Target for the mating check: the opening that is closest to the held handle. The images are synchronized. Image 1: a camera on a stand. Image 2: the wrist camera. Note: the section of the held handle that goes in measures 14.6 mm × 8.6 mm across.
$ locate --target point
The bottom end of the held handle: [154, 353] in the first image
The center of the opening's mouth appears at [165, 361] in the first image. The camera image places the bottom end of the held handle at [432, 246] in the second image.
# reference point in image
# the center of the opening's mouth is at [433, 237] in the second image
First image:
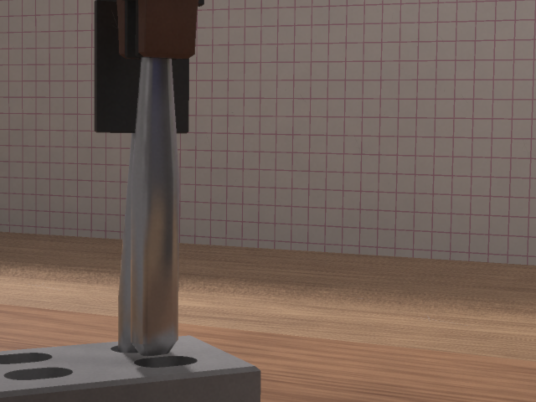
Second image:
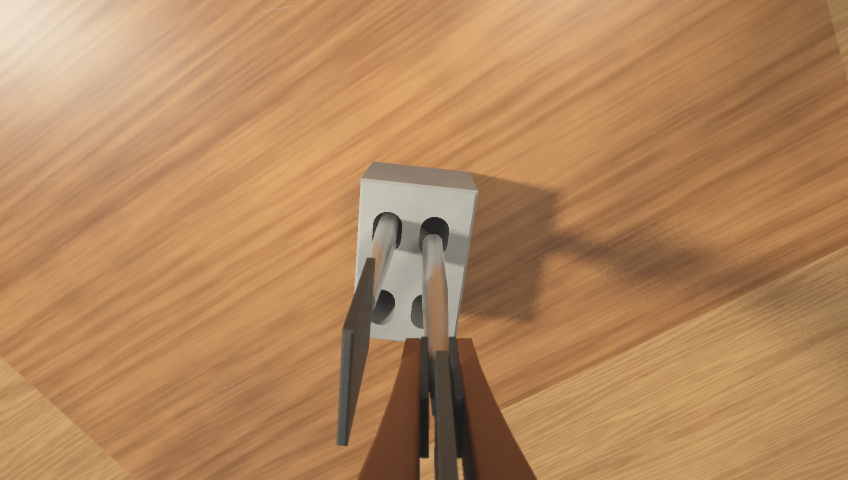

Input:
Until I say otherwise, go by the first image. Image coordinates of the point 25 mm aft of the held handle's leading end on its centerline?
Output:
[154, 269]

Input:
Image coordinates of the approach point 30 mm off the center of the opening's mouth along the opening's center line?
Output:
[166, 260]

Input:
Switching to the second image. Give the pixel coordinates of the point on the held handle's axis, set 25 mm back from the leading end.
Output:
[433, 268]

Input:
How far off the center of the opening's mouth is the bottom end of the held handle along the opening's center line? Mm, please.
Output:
2.6 mm

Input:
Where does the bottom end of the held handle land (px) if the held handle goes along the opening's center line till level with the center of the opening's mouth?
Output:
[432, 244]

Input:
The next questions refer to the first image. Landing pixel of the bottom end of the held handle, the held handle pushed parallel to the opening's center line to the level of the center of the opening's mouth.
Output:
[154, 362]

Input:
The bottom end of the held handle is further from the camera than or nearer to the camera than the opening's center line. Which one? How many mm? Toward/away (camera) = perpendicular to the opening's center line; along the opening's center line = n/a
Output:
0.9 mm nearer

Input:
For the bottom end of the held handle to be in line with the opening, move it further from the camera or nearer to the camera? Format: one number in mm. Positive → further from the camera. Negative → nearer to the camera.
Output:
0.9

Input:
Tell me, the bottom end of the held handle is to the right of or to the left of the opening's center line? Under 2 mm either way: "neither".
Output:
Left

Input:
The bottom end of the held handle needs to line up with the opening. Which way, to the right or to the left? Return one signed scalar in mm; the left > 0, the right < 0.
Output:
-3.4
